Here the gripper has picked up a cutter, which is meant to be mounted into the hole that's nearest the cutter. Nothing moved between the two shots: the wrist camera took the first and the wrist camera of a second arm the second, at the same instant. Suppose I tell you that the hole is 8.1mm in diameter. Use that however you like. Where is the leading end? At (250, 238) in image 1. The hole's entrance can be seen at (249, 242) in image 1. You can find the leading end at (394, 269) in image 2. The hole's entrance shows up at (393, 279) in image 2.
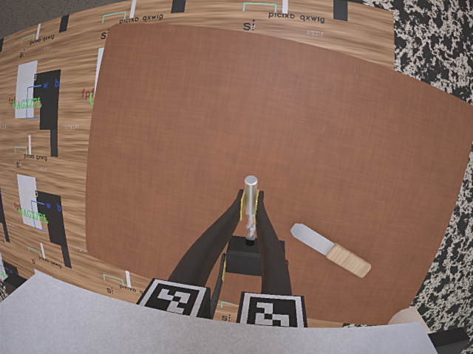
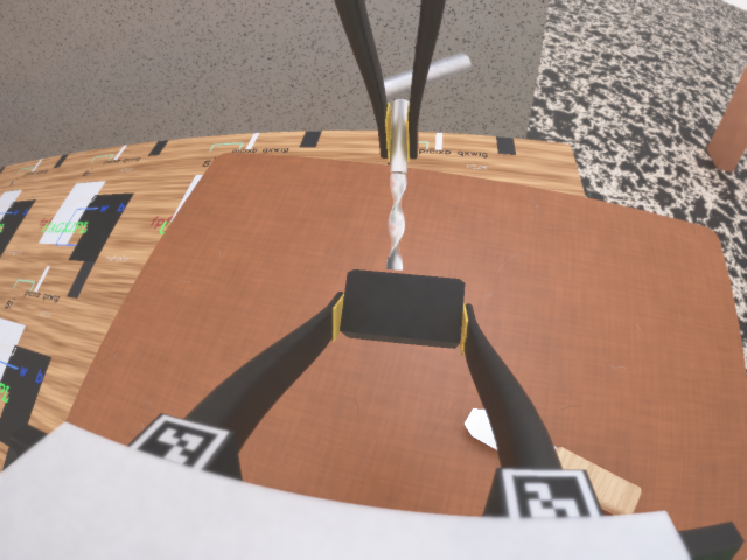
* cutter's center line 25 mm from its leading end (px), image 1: (250, 222)
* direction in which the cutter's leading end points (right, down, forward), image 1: [0.04, 0.64, 0.77]
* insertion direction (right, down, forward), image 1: [-0.04, 0.86, 0.50]
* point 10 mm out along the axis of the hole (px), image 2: (395, 257)
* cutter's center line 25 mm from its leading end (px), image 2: (397, 210)
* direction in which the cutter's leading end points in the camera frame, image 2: [-0.04, 0.99, 0.10]
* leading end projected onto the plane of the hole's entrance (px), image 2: (393, 280)
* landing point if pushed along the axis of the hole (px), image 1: (249, 242)

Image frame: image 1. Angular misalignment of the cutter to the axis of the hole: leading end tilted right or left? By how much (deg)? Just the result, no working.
2° right

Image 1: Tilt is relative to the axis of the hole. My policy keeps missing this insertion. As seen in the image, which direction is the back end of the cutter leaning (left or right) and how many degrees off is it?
Left, 2 degrees

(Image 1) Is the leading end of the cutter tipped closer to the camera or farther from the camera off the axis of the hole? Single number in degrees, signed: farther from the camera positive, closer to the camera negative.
20

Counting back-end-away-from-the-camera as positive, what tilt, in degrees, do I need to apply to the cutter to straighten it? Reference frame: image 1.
20 degrees

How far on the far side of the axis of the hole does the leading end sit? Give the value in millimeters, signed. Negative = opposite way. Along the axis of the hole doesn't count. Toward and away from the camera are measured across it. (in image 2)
0
